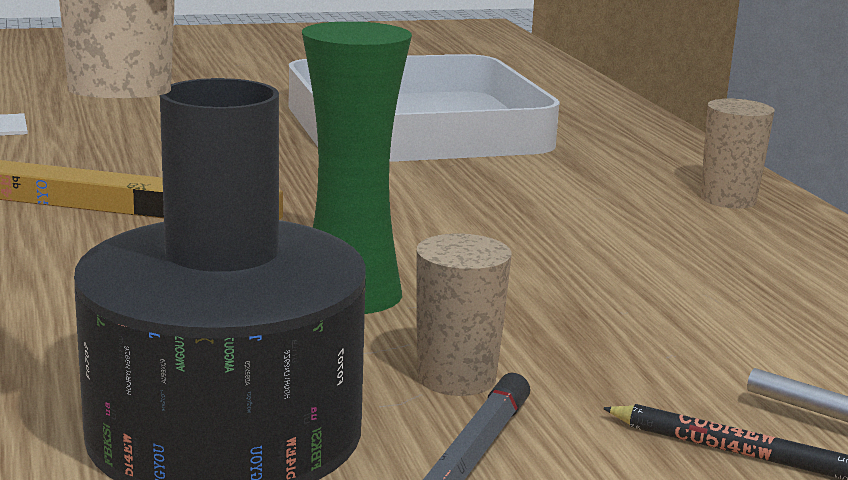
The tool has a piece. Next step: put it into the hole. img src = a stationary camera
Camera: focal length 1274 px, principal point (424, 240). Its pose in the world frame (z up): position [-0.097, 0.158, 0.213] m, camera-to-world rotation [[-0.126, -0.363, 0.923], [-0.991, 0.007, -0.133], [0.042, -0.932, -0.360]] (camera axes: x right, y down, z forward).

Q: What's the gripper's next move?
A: Swing the piece's top 5° toward the viewer, pivoting on its leading end. Move the piece 25.3 mm to the right and 11.8 mm away from the viewer. Then push it straight in.
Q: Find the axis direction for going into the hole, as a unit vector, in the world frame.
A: [0.00, 0.00, -1.00]
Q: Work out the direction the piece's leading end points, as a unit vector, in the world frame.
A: [-0.09, 0.01, -1.00]
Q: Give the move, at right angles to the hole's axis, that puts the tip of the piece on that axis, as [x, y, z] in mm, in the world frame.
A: [13.4, -24.5, 0.0]
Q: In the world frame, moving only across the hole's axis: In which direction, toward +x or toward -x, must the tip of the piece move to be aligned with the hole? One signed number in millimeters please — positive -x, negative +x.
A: -13.4
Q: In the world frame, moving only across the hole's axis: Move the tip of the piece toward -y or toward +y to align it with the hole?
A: -y
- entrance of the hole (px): (219, 92)
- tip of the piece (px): (119, 89)
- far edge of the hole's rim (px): (217, 79)
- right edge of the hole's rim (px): (273, 92)
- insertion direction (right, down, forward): [-0.04, 0.93, 0.36]
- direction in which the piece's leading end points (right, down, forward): [-0.04, 0.96, 0.27]
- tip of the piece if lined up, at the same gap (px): (219, 77)
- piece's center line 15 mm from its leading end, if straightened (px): (117, 30)
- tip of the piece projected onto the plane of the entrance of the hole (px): (120, 105)
